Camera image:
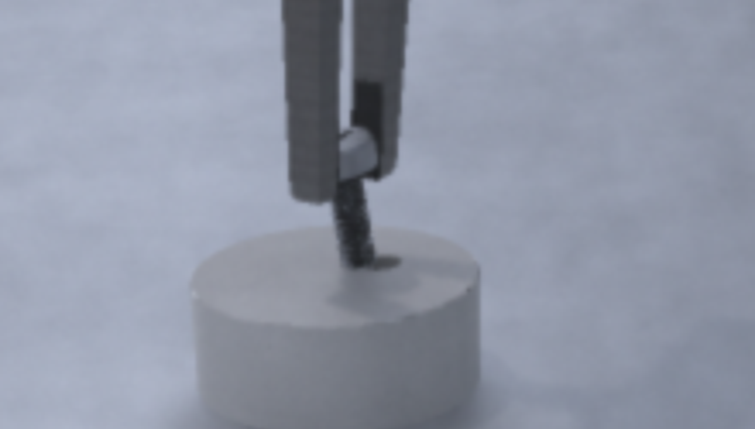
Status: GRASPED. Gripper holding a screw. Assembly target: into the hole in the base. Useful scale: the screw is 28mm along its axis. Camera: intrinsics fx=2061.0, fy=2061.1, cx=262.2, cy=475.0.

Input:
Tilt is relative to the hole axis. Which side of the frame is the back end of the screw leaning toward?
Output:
Left
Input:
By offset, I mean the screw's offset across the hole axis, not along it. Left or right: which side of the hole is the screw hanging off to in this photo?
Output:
left
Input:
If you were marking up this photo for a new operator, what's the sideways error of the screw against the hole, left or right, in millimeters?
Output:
Left, 4 mm
